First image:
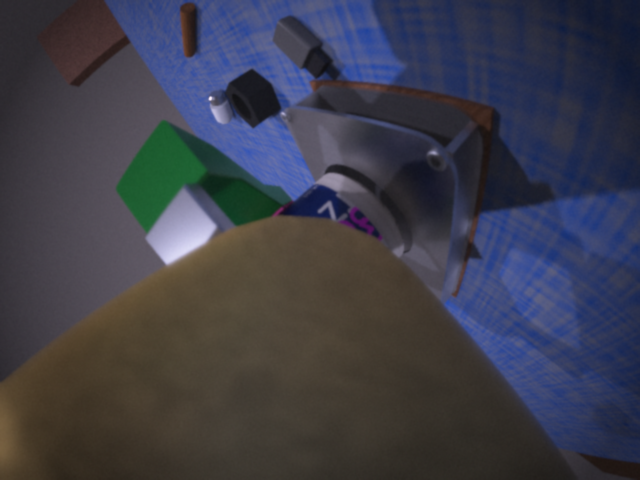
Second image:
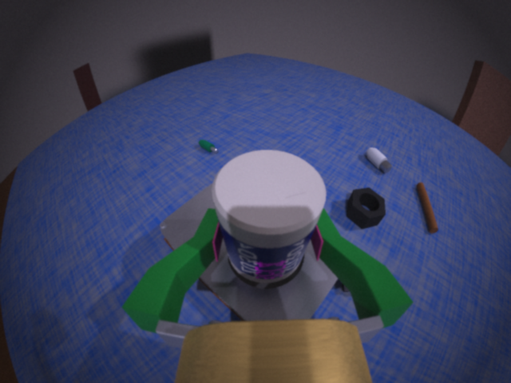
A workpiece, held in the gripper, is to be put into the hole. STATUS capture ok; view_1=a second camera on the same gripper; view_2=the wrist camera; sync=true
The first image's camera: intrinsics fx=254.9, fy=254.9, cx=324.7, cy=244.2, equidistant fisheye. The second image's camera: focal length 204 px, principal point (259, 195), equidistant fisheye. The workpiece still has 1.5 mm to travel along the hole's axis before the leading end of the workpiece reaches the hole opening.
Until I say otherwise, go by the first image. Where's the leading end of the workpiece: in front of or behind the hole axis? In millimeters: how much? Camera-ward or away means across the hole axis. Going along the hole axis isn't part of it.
Behind, 2 mm
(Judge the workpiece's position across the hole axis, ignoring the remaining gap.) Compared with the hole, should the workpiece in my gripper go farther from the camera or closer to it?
It should go closer to the camera.
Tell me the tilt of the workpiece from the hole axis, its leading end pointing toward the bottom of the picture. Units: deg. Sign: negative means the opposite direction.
0.5
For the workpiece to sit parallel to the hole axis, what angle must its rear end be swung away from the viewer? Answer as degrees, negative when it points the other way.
-0.3
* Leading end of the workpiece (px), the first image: (363, 215)
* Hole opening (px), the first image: (365, 211)
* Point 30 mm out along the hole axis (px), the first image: (324, 252)
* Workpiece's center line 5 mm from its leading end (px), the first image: (356, 221)
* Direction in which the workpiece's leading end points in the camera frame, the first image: [0.71, -0.68, 0.18]
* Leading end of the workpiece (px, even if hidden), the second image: (265, 248)
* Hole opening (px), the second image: (266, 251)
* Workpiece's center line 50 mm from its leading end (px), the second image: (268, 208)
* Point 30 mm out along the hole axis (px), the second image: (267, 231)
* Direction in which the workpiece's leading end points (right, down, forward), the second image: [-0.01, 0.66, 0.75]
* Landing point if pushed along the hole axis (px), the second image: (265, 249)
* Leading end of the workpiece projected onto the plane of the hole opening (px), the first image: (364, 213)
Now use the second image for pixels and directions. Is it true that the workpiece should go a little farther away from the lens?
No
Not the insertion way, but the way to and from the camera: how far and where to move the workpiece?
2 mm closer to the camera
